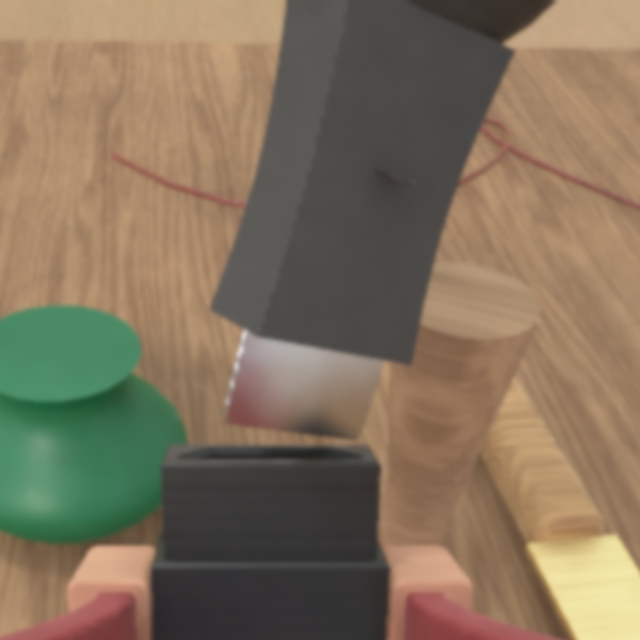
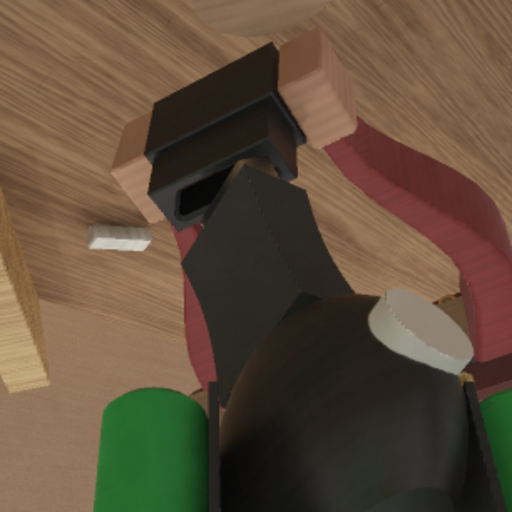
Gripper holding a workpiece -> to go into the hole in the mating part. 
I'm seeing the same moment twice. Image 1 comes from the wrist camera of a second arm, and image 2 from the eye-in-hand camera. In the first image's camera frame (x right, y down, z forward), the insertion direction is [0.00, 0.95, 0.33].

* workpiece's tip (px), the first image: (285, 427)
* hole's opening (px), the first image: (269, 452)
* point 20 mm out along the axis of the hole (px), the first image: (271, 289)
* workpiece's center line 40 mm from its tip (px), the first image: (383, 84)
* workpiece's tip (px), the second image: (229, 194)
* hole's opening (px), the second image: (221, 187)
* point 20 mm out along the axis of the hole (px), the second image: (216, 257)
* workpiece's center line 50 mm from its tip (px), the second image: (303, 378)
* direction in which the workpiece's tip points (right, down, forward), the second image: [-0.18, -0.50, 0.84]
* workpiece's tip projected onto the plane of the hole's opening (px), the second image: (230, 183)
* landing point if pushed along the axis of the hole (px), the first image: (285, 452)

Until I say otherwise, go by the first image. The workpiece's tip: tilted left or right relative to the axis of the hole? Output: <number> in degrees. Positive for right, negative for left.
-15

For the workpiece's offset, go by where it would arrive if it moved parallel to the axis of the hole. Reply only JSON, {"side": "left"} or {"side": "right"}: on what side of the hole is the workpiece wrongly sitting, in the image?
{"side": "right"}

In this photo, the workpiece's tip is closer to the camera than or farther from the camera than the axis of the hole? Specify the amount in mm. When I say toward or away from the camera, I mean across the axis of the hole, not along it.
0 mm

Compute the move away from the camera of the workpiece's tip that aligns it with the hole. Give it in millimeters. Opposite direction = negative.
0

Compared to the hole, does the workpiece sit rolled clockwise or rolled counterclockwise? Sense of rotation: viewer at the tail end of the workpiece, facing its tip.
counterclockwise

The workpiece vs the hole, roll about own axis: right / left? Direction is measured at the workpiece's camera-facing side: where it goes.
right
